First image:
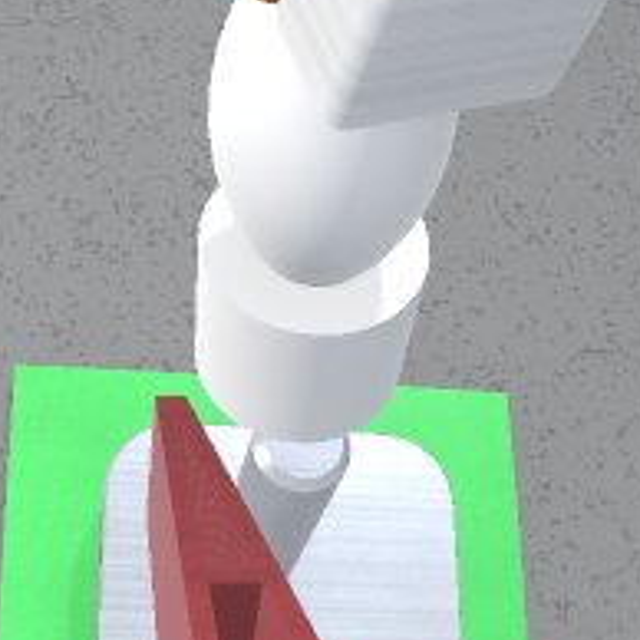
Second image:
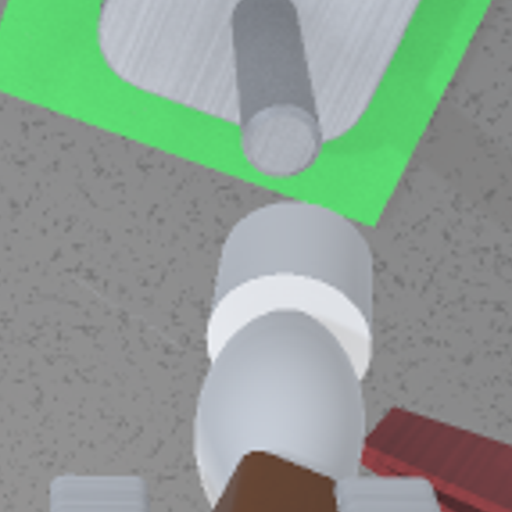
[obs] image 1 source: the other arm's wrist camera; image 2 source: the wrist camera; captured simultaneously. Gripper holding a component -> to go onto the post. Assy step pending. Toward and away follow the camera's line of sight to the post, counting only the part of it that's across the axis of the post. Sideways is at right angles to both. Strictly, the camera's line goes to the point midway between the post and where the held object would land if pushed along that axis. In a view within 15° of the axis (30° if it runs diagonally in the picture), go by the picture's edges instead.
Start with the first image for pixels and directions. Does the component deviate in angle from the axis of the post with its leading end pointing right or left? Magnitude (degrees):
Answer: 7° right

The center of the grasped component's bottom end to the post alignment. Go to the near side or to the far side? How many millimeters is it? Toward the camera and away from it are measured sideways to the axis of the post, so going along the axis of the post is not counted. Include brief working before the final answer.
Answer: The first image: leading end at (297, 355), post at (303, 441)
The second image: leading end at (296, 266), post at (282, 145)
Let g be the gap along the axis, d the offset away from the first image's camera, and s the offset to the right in the first image
s ≈ -4.1 mm
In the first image it looks 7.5 mm out along the axis: 0.45 g + 0.89 d + 0.03 s = 7.5
In the second image it looks 16.4 mm out along the axis: 0.42 g - 0.71 d - 0.56 s = 16.4
Solving: g = 25.9 mm, d = -4.5 mm
Answer: 4.5 mm to the far side

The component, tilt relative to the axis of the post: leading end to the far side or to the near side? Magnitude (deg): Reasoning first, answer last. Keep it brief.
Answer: If it were straight, the component would be seen about 30° from end-on
It's seen about 34° from end-on
Its tail end leans 34 - 30 = 4° to the far side, so its leading end points to the near side
Answer: 4° to the near side

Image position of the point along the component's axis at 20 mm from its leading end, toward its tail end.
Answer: (316, 227)

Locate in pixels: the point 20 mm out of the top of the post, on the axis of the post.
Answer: (338, 362)

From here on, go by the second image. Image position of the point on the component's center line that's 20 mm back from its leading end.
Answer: (287, 351)

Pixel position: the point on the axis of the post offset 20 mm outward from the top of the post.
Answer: (291, 206)

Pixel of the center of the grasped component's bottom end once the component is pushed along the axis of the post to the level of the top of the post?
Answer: (284, 181)

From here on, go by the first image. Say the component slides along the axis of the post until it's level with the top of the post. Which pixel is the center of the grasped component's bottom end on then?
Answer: (258, 460)

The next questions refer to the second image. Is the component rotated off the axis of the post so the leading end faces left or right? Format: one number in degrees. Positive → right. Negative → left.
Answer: 7

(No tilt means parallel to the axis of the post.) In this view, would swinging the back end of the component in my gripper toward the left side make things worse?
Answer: Yes
